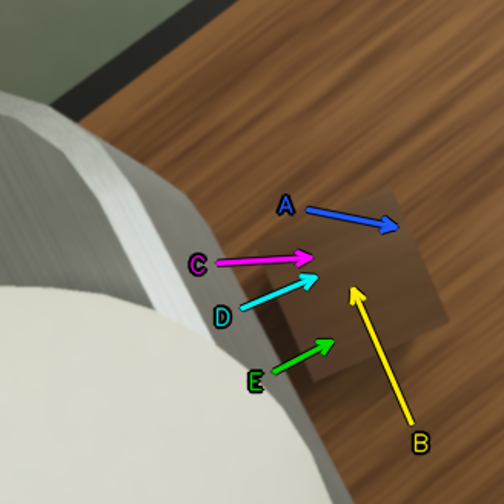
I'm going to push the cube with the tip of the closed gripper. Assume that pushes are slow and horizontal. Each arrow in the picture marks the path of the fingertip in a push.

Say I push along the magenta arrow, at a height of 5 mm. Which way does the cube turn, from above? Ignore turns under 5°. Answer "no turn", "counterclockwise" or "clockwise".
clockwise

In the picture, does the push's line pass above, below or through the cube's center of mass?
Above it

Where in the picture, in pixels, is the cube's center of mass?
(352, 285)

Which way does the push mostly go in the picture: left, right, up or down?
right
